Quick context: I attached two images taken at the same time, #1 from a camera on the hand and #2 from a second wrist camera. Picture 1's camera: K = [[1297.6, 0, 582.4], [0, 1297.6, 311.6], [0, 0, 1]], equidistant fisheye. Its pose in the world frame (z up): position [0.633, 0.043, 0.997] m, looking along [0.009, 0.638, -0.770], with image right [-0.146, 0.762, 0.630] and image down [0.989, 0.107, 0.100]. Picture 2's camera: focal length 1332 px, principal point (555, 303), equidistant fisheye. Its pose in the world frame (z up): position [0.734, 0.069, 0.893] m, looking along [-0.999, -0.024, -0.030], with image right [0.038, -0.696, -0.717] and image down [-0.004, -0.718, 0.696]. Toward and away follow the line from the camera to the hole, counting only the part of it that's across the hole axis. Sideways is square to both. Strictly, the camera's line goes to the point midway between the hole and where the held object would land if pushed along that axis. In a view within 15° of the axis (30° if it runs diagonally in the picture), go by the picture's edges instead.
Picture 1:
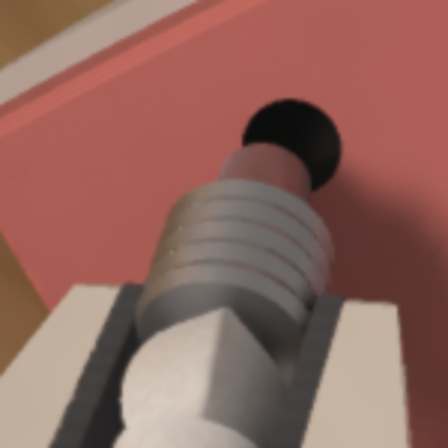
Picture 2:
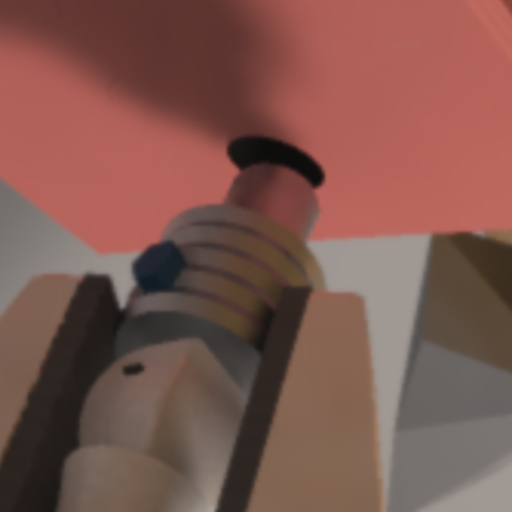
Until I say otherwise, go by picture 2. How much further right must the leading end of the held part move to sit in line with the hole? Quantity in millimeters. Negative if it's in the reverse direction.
-1.0
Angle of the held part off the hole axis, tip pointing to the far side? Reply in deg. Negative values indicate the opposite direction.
18
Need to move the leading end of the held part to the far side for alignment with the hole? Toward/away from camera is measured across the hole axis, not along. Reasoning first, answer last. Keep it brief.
Picture 2: tip at (276, 197), hole at (275, 164)
Picture 1: tip at (266, 178), hole at (291, 147)
Let g be the gap along the axis, d the offset away from picture 2's camera, and s the offset to the right in picture 2
s ≈ 1.0 mm
In picture 2 it looks 2.5 mm out along the axis: 0.89 g + 0.46 d = 2.5
In picture 1 it looks 3.1 mm out along the axis: 0.35 g - 0.93 d + 0.08 s = 3.1
Solving: g = 3.8 mm, d = -1.8 mm
=> Yes
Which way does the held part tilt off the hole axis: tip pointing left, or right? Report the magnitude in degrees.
Right, 5°
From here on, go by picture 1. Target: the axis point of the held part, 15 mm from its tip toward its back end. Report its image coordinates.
(233, 305)
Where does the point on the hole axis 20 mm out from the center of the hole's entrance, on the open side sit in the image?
(250, 238)
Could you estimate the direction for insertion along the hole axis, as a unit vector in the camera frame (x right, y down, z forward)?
[-0.06, -0.44, 0.90]
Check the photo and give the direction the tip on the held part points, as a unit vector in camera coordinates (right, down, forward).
[-0.01, -0.70, 0.72]
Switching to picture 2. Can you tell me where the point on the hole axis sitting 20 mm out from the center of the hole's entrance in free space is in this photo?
(200, 380)
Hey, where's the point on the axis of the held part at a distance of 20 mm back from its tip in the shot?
(190, 380)
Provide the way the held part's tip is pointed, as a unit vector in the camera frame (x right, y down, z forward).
[0.17, -0.70, 0.69]
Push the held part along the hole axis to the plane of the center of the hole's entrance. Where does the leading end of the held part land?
(290, 158)
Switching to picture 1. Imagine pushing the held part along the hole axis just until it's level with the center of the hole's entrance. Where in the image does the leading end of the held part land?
(273, 163)
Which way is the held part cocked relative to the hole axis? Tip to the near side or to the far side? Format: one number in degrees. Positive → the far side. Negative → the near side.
-17
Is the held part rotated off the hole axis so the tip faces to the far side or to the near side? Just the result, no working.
Near side
